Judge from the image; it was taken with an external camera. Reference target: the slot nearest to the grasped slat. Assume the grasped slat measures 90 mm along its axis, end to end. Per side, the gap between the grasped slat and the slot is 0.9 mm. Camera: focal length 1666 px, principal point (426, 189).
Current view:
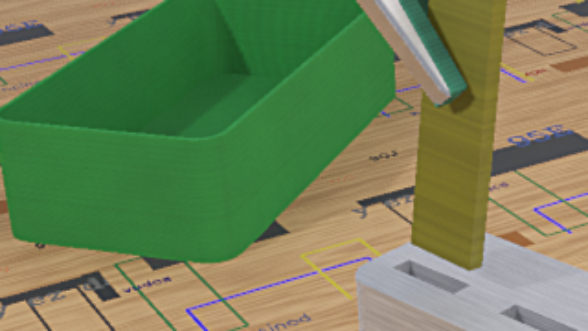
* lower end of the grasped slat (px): (445, 255)
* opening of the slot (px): (430, 276)
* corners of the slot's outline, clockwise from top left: (392, 267), (409, 259), (470, 285), (453, 294)
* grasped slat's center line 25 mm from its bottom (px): (452, 176)
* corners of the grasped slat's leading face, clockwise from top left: (410, 244), (423, 240), (482, 267), (469, 271)
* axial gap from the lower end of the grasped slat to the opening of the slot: 8.8 mm
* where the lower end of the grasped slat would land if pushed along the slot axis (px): (447, 282)
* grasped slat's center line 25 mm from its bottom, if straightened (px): (442, 178)
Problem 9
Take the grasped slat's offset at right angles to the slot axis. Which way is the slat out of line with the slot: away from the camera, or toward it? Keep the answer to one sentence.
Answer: It is out of line toward the camera.
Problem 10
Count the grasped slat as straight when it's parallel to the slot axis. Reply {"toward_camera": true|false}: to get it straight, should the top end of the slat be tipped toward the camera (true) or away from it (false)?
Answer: {"toward_camera": true}
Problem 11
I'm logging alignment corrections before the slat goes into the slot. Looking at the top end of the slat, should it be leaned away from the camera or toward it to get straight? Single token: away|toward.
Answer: toward
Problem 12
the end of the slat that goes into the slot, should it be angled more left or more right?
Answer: right
